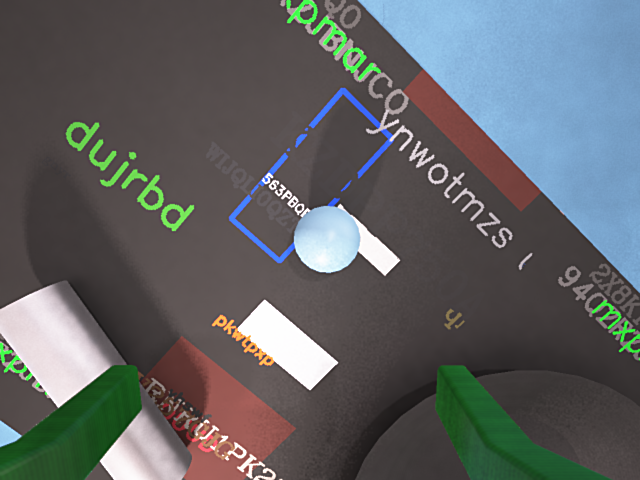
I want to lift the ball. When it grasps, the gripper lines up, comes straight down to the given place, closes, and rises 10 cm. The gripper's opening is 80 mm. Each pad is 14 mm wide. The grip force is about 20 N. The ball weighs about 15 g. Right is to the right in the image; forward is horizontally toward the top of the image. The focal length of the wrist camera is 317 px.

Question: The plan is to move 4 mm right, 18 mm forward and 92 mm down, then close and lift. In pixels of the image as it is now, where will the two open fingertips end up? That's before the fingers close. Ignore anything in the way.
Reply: (240, 251) and (387, 251)

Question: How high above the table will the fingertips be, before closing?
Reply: 20 mm

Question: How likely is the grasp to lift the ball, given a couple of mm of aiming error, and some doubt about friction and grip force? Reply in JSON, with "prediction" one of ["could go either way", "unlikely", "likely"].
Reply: {"prediction": "likely"}

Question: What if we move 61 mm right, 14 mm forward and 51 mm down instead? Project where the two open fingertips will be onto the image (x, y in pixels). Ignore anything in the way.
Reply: (349, 282) and (542, 281)

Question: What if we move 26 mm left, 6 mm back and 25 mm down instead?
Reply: (109, 359) and (336, 359)

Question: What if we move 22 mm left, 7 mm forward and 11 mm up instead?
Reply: (12, 390) and (357, 391)

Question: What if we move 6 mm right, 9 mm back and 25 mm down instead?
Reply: (200, 367) and (426, 367)

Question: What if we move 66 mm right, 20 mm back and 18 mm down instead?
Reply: (370, 411) and (612, 411)
